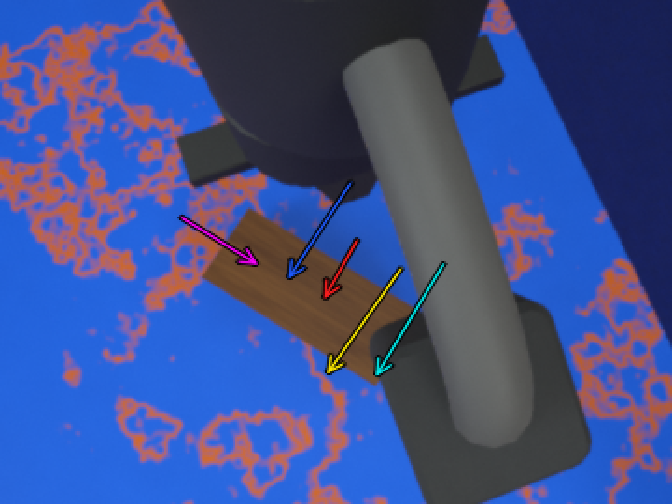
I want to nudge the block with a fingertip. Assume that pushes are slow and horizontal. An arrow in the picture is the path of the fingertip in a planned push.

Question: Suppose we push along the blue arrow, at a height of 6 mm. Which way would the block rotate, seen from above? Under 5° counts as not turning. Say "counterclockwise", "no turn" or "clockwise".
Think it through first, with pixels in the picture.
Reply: The push goes from (350, 183) to (289, 276).
In the picture, it goes mostly down.
The center of mass is at (312, 297).
The push's line passes left of the center of mass.
Pushing down, left of the center of mass, turns it counterclockwise.
Answer: counterclockwise
